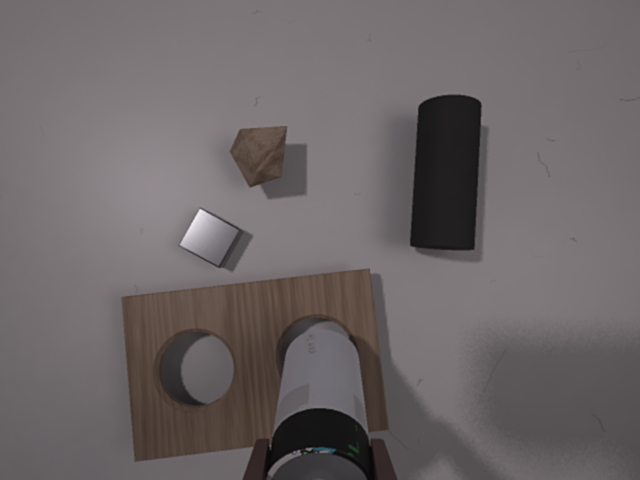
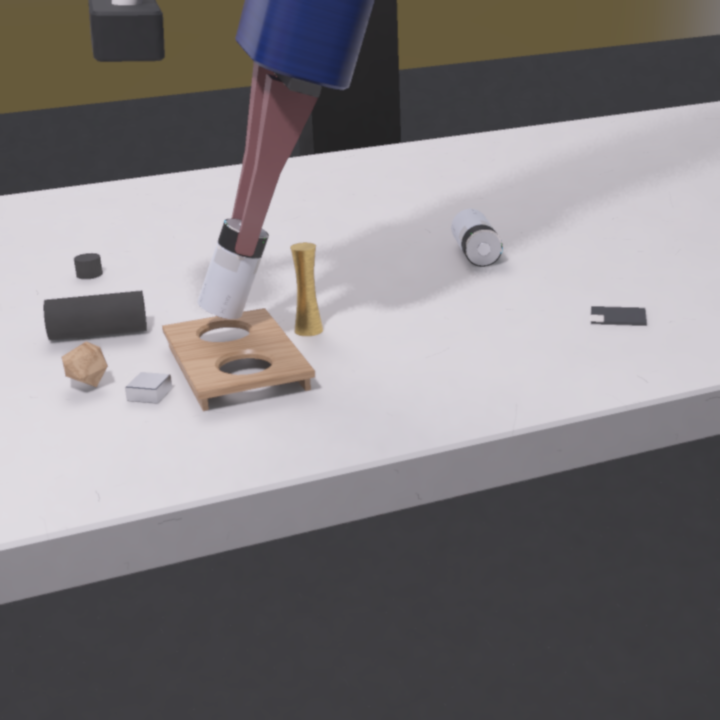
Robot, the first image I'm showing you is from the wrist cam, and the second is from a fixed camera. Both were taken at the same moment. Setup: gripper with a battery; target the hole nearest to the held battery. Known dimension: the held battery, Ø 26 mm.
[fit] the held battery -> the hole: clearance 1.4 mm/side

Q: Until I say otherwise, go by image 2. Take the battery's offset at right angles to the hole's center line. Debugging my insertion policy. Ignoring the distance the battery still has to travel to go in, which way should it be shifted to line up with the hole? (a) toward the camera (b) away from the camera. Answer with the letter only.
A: a
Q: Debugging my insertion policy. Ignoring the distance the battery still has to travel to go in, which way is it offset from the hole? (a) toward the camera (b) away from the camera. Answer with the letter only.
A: b
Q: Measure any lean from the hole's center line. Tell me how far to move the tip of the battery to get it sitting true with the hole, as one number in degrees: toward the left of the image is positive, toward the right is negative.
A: -23°
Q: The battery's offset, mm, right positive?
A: -1 mm
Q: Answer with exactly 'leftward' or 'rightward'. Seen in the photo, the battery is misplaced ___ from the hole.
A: leftward
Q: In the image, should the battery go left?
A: No
